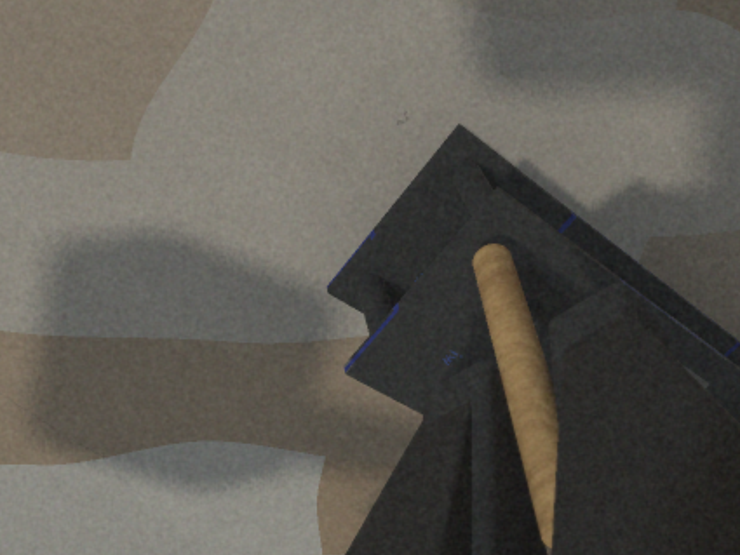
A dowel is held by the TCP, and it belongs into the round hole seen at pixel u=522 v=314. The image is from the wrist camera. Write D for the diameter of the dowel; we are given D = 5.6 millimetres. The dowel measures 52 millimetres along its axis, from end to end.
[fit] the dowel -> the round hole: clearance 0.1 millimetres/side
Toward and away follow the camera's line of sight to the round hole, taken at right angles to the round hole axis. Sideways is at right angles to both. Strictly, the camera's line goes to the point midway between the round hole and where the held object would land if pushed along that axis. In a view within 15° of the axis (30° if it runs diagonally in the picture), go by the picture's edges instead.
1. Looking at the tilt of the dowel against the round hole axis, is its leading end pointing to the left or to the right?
Right
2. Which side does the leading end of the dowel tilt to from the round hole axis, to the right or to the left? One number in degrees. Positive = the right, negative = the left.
+6
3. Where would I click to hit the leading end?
[492, 261]
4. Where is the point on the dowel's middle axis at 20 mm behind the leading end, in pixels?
[515, 341]
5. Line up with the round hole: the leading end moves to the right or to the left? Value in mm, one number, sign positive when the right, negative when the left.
0
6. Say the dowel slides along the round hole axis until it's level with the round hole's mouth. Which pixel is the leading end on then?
[483, 244]
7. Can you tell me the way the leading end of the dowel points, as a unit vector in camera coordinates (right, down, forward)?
[-0.09, -0.61, 0.79]
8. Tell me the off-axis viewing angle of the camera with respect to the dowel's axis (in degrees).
31
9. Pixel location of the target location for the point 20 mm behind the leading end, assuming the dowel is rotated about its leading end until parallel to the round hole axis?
[533, 339]
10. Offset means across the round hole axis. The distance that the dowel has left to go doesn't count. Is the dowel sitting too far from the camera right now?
No
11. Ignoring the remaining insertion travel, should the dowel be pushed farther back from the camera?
Yes.
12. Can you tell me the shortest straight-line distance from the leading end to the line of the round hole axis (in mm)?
15
